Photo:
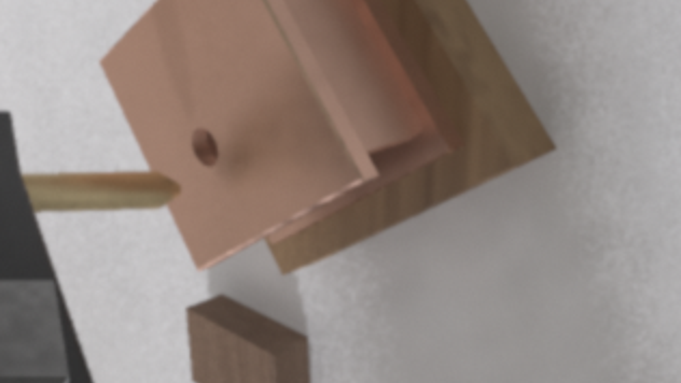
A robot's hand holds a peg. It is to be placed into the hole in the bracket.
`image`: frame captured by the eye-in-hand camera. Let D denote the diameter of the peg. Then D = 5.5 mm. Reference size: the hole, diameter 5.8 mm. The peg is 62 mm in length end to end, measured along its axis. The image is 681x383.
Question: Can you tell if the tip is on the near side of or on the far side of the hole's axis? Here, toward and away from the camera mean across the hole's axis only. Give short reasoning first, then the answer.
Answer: Tip at (178, 189), hole at (204, 147)
Gap along the axis ≈ 4.7 mm
Pushed straight in, it lands at (204, 181)
Its miss has a component of 12.0 px to the far side
Scale that way ≈ 4.12 px/mm
Offset = 12.0 / 4.12 = 2.9 mm
=> far side
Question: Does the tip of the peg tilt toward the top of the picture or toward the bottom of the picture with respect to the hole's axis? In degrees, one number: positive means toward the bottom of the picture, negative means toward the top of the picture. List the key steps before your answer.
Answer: Tip at (178, 189)
20 mm back along its center line: (45, 192)
If it were straight, that would be at (61, 228)
The difference has a component of 38.7 px toward the top of the picture
At about 7.32 px/mm, that's 38.7 / 7.32 = 5.3 mm
Its back end leans asin(5.3 / 20) = 15° that way, so its tip points toward the bottom of the picture
=> 15
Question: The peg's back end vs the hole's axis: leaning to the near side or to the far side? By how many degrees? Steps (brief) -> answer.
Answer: If it were straight, the peg would be seen about 56° from end-on
It's seen about 65° from end-on
Its back end leans 65 - 56 = 9° to the far side, so its tip points to the near side
=> far side, 9°
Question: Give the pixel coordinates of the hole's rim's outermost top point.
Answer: (197, 128)
